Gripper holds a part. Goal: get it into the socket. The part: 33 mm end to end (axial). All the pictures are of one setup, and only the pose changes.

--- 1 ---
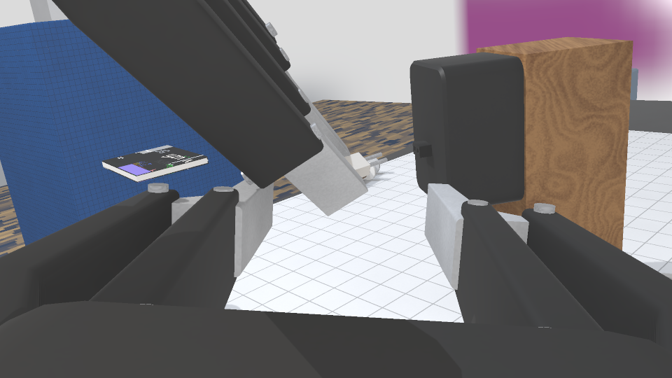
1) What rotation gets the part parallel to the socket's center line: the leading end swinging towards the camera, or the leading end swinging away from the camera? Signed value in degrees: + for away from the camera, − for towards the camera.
-15.2
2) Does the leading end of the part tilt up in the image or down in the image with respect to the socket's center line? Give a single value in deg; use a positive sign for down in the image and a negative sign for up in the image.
-8.6
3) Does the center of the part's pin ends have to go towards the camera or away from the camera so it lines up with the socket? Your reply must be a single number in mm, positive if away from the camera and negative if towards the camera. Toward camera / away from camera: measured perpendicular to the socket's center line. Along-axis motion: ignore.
3
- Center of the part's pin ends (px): (384, 156)

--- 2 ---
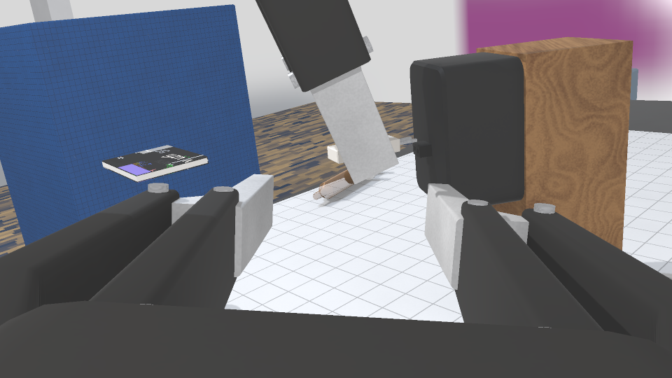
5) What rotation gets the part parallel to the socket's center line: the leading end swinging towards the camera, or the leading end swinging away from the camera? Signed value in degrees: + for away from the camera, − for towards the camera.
-16.0
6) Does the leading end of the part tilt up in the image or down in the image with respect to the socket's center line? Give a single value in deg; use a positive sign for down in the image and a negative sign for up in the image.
-2.5
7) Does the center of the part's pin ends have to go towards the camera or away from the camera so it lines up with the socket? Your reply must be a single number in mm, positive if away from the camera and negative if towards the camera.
1
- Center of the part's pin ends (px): (413, 139)

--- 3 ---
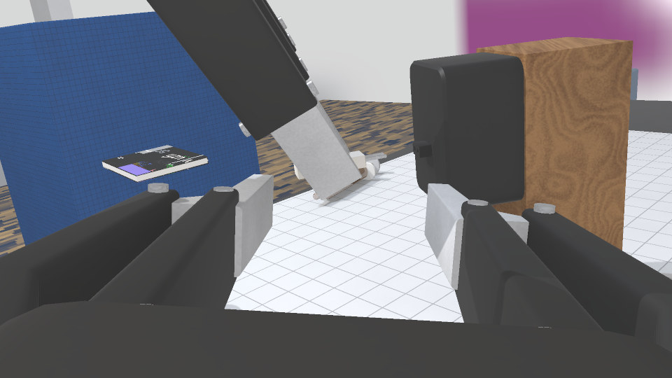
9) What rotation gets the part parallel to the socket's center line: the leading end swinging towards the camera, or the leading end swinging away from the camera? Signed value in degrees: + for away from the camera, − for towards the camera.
-1.4
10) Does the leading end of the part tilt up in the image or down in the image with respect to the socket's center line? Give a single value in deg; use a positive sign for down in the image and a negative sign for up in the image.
-1.7
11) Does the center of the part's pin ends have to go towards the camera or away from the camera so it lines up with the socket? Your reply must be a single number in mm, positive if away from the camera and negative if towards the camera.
0
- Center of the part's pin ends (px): (384, 154)

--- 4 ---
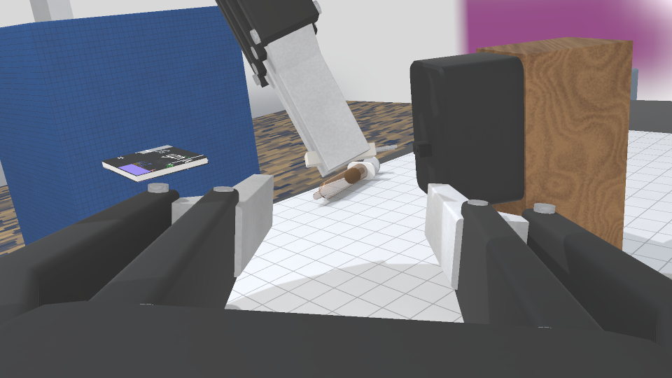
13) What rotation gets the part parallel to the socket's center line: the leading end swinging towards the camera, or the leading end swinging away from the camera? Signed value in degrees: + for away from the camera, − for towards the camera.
0.2
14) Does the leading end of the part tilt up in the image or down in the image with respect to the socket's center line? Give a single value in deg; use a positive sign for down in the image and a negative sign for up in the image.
0.1
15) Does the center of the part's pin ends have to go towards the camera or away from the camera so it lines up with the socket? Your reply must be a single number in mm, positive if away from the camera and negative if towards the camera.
1
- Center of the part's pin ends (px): (395, 147)

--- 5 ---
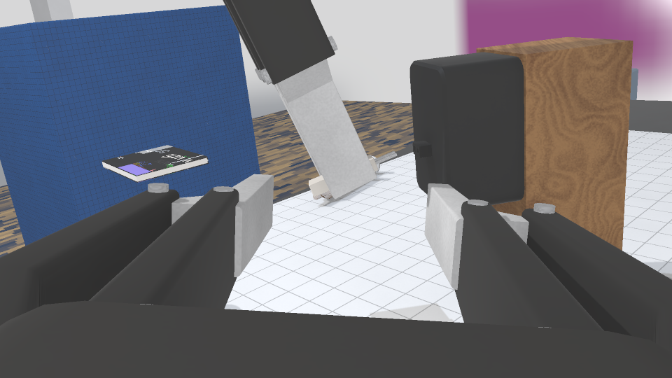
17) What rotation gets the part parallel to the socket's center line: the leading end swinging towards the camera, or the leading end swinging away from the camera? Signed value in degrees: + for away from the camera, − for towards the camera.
8.8
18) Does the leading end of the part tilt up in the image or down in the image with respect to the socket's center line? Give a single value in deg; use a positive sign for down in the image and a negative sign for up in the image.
-14.3
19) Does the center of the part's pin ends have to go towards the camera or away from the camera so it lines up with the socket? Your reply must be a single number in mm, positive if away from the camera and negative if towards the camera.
3
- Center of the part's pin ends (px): (395, 153)
